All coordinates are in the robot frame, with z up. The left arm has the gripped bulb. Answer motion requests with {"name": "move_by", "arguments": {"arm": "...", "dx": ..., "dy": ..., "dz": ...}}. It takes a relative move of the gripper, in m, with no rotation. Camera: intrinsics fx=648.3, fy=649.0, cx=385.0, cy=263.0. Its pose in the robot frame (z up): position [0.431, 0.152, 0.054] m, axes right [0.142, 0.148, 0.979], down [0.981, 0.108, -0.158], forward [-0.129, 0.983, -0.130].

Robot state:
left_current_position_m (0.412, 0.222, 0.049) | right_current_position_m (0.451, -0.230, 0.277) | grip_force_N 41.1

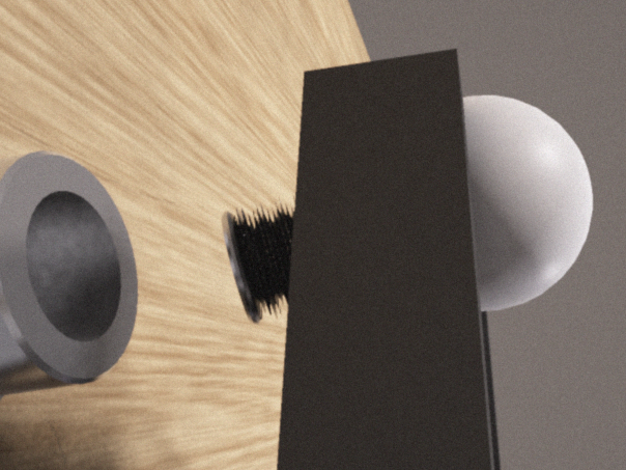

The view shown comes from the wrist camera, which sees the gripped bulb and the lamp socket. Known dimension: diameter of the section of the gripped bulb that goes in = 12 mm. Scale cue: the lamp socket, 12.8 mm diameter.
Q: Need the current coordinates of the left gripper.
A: (0.412, 0.222, 0.049)

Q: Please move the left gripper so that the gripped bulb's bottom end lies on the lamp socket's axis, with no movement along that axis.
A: {"name": "move_by", "arguments": {"arm": "left", "dx": -0.001, "dy": -0.011, "dz": 0.000}}
